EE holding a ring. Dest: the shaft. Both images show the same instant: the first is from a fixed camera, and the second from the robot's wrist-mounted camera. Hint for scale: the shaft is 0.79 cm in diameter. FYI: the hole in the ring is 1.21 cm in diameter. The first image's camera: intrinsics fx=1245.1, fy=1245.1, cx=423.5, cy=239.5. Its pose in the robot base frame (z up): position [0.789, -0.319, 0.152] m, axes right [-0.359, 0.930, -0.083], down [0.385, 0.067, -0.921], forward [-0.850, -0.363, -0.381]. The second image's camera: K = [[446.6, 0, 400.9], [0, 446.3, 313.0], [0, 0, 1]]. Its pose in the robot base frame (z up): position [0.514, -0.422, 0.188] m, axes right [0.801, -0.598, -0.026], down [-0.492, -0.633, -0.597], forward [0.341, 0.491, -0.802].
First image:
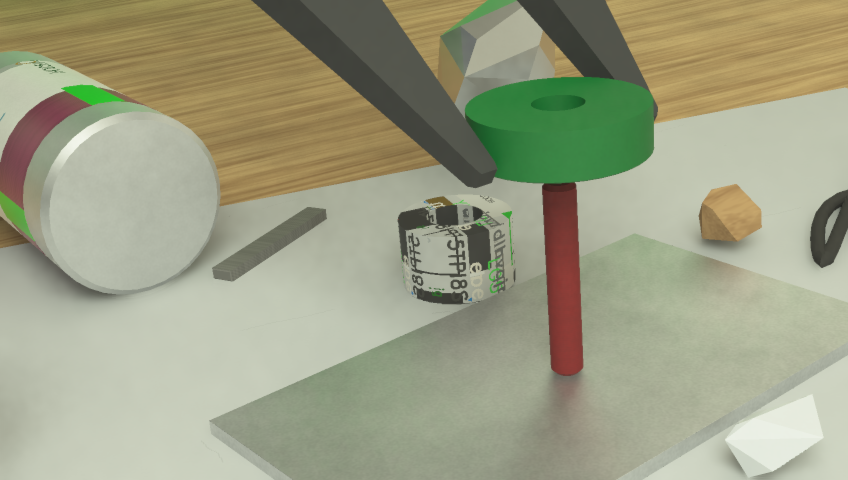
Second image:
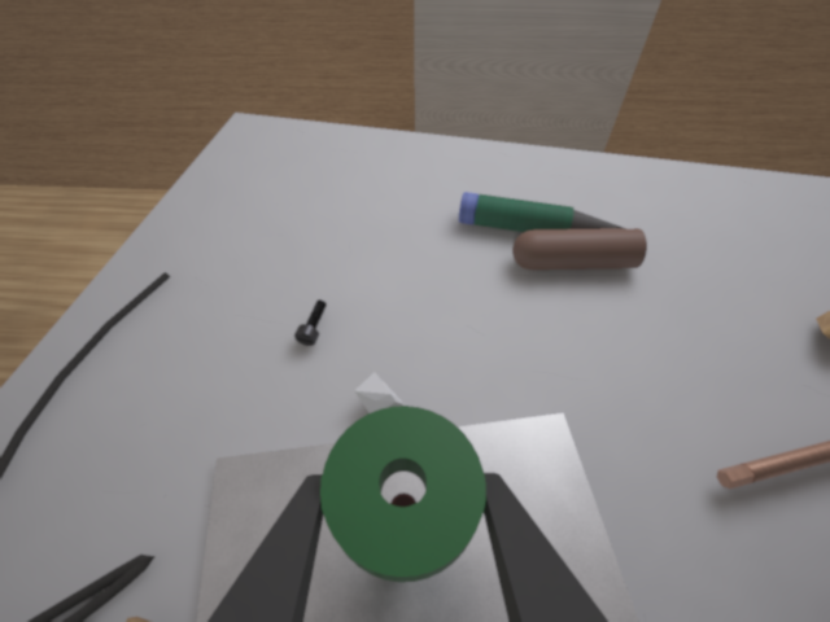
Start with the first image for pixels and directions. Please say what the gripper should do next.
It's lined up and straight, so slide it straight on.

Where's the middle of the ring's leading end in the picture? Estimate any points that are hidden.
(560, 151)

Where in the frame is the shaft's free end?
(559, 181)

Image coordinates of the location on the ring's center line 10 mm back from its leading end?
(558, 109)

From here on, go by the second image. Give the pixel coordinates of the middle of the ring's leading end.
(403, 494)

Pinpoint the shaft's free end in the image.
(403, 506)

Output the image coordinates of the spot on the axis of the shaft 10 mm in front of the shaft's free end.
(402, 496)

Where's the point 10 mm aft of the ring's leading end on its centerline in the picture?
(402, 483)

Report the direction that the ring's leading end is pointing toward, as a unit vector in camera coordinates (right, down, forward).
[0.02, 0.60, 0.80]

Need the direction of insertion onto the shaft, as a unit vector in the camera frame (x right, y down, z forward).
[0.03, 0.60, 0.80]

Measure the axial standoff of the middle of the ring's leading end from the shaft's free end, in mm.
8

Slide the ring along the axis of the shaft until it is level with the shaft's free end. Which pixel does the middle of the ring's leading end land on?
(404, 501)

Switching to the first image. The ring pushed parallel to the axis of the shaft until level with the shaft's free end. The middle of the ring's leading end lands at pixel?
(561, 183)
